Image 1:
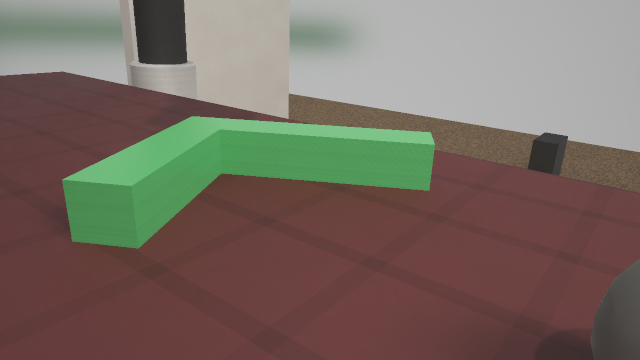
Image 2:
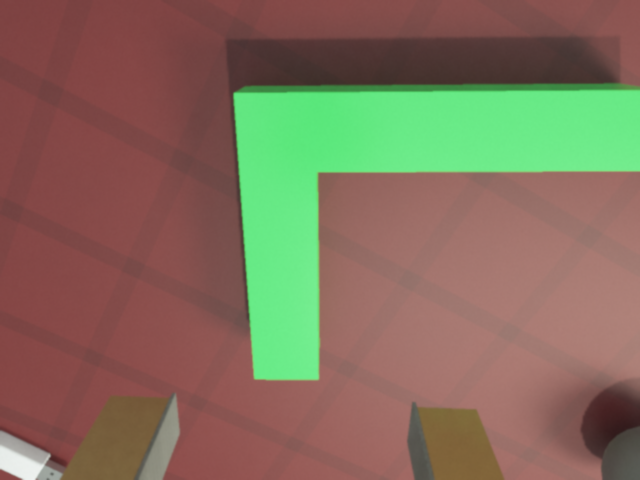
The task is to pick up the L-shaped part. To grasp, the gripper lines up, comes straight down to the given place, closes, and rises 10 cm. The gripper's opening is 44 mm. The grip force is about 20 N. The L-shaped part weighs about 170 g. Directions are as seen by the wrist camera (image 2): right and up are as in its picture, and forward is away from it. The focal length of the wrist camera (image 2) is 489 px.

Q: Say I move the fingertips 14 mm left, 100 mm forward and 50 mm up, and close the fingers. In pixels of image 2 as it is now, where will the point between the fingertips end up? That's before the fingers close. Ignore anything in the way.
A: (272, 199)

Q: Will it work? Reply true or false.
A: true
